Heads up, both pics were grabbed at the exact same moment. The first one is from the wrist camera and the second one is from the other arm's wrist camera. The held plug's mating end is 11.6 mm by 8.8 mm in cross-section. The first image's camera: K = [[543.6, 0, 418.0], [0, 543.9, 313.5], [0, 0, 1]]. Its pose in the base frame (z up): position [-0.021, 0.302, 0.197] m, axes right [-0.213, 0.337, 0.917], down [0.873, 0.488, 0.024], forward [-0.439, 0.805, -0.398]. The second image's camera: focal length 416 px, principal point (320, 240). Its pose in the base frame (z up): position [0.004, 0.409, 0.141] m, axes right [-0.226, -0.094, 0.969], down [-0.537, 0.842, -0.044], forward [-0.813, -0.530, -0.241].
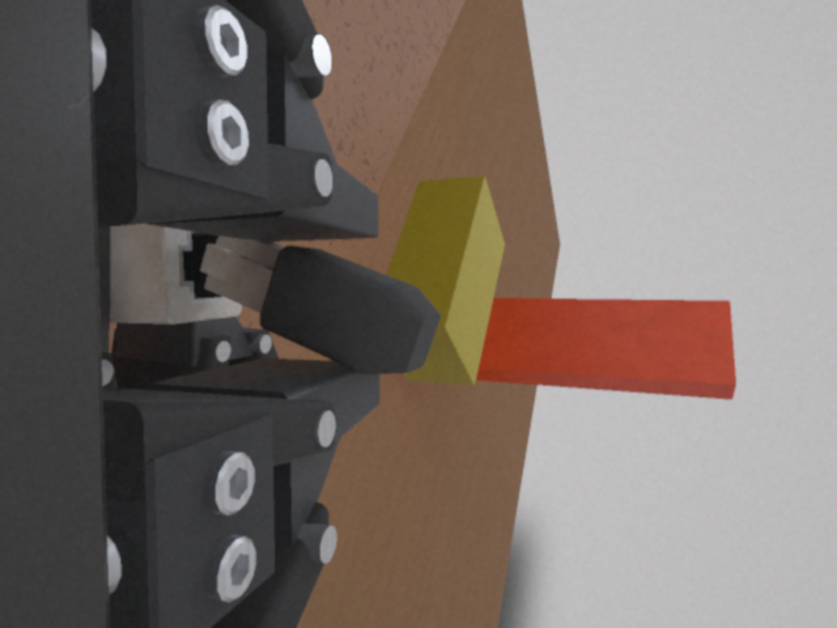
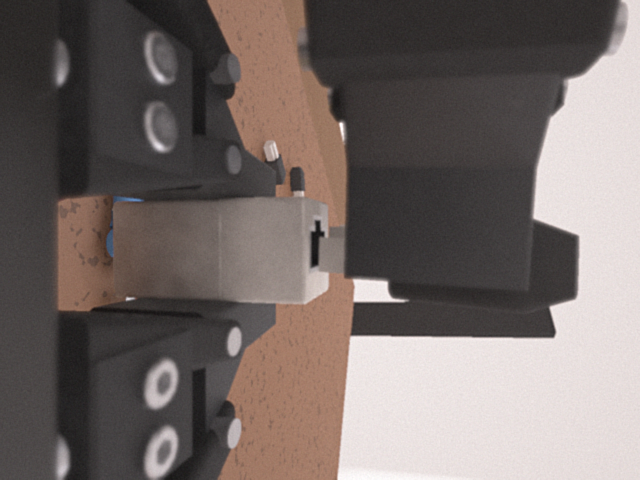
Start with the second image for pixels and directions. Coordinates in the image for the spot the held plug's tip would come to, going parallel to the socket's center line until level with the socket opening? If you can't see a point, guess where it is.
(319, 254)
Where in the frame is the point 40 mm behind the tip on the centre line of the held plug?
(562, 265)
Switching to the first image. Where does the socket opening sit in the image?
(206, 265)
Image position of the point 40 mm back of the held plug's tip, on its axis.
(414, 338)
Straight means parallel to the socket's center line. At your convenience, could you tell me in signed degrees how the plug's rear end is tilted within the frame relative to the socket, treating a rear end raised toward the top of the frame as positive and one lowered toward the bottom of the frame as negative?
-20°
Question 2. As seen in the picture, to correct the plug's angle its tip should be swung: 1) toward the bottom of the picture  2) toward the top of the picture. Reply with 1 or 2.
1
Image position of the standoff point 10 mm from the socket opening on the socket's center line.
(250, 264)
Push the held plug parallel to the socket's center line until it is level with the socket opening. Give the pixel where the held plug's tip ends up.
(210, 258)
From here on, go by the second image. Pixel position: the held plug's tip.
(334, 254)
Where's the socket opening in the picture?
(317, 248)
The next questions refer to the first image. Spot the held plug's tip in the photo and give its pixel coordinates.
(223, 258)
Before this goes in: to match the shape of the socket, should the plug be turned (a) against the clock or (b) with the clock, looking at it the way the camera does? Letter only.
a
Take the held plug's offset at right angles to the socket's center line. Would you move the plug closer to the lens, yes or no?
Yes
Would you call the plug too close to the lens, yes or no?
No
